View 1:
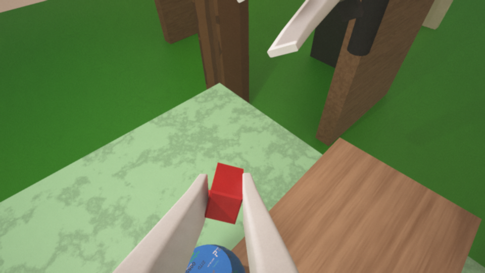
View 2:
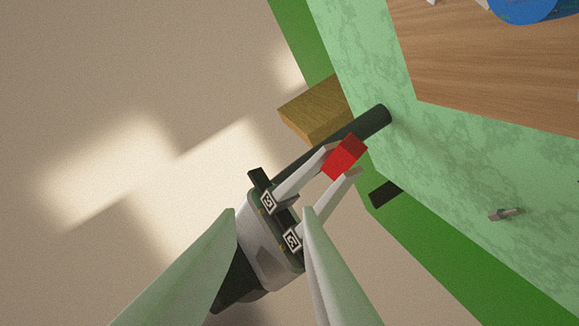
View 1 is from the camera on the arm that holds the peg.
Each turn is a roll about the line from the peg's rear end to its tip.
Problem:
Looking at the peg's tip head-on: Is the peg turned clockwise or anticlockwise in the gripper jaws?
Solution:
anticlockwise
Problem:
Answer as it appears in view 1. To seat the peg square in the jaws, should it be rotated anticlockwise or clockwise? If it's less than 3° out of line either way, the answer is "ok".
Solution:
anticlockwise
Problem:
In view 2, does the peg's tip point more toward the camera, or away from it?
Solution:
toward
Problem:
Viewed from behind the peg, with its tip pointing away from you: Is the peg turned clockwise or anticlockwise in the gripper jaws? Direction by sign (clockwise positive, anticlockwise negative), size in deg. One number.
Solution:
+17
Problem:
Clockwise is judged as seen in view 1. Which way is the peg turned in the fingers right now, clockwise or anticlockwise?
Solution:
clockwise
